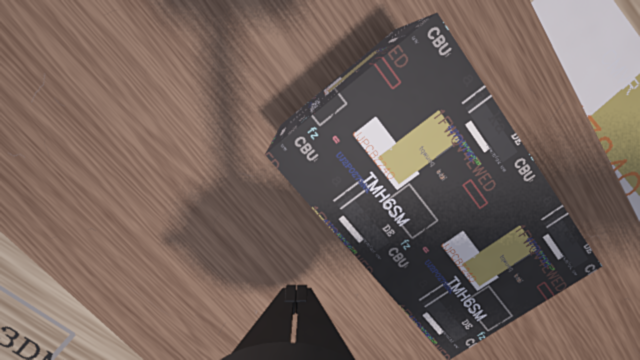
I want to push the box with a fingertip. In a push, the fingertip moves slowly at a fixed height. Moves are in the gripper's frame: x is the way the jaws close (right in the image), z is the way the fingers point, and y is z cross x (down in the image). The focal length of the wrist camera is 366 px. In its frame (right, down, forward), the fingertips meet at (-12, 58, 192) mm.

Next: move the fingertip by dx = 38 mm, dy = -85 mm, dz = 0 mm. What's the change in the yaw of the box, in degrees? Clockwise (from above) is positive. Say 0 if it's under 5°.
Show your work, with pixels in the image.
The push goes from (297, 290) to (376, 131).
In the image, it goes mostly up.
The center of mass is at (420, 186). Projected to the push's height, it's at (429, 197).
The push's line passes left of the center of mass.
Pushing up, left of the center of mass, turns it clockwise.
Answer: 35

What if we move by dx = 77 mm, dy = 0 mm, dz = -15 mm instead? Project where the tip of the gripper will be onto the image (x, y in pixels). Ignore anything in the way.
(452, 307)

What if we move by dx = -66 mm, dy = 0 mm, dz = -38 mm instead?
(138, 345)

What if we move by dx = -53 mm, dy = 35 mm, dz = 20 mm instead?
(212, 321)

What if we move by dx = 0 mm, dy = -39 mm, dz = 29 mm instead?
(297, 201)

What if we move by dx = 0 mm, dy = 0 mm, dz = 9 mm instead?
(297, 281)

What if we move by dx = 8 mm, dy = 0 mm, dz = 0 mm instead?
(312, 290)

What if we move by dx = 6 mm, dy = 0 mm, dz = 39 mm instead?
(309, 253)
